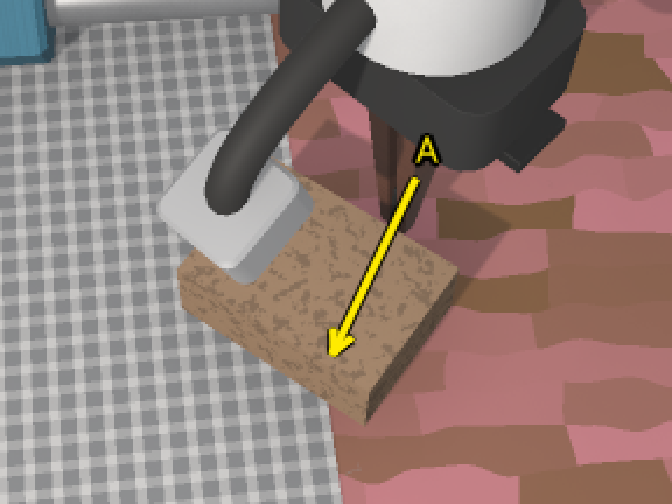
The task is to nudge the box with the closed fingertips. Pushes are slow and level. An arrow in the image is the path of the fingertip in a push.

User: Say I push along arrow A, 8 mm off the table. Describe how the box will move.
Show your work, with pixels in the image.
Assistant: The push goes from (414, 180) to (333, 352).
In the image, it goes mostly down.
The center of mass is at (316, 288). Projected to the push's height, it's at (316, 297).
The push's line passes right of the center of mass.
Pushing down, right of the center of mass, turns it clockwise.
Answer: It slides, and turns clockwise by about 40° (seen from above).
